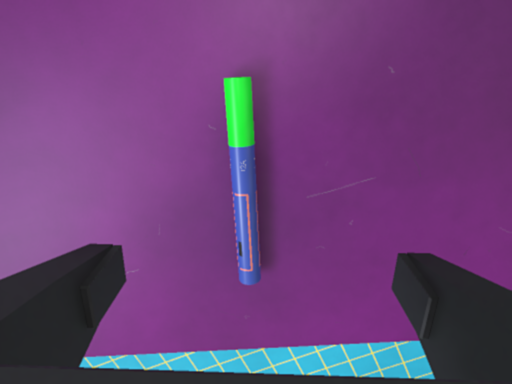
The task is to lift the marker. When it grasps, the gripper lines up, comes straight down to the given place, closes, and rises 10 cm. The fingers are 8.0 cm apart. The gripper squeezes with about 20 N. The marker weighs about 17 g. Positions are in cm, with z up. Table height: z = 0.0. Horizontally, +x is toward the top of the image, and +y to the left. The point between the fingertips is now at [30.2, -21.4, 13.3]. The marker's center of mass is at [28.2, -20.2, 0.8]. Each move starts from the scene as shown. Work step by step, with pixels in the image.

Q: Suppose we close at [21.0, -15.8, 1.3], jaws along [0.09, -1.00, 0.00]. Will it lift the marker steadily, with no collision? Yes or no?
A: Open fingertips: [131, 286] and [239, 279]
Their height above the table: 1.3 cm
Way in: a finger hits the marker at [249, 275].
Answer: No

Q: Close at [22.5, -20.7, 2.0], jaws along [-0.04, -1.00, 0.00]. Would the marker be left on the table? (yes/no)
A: Open fingertips: [193, 269] and [309, 274]
Their height above the table: 2.0 cm
Way in: clear.
Between the pads: nothing. They close 0.4 cm short of it.
Answer: yes

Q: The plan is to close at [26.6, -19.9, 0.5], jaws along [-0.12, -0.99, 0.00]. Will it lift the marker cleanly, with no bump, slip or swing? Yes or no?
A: Open fingertips: [181, 200] and [297, 214]
Their height above the table: 0.5 cm
Way in: clear.
The fingers overlap it by 1.1 cm from their tips.
Width at the pads: 1.6 cm
Once gripped, the pads press on it head-on.
Weight: about 17 g
Center of mass: [244, 188], 1.6 cm horizontally from the middle of where it's gripped
The pads can hold that.
Answer: Yes

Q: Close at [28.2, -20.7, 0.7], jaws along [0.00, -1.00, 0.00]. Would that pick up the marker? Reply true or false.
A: Open fingertips: [192, 186] and [312, 187]
Their height above the table: 0.7 cm
Way in: clear.
The fingers overlap it by 0.9 cm from their tips.
Width at the pads: 1.6 cm
Once gripped, the pads press on it head-on.
Weight: about 17 g
Center of mass: [244, 188], 0.0 cm horizontally from the middle of where it's gripped
The pads can hold that.
Answer: true

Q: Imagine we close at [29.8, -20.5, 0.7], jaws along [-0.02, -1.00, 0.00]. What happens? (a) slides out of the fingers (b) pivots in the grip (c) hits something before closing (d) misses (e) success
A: Open fingertips: [186, 162] and [310, 165]
Their height above the table: 0.7 cm
Way in: clear.
The fingers overlap it by 0.9 cm from their tips.
Width at the pads: 1.6 cm
Once gripped, the pads press on it head-on.
Weight: about 17 g
Center of mass: [244, 188], 1.7 cm horizontally from the middle of where it's gripped
The pads can hold that.
Answer: e
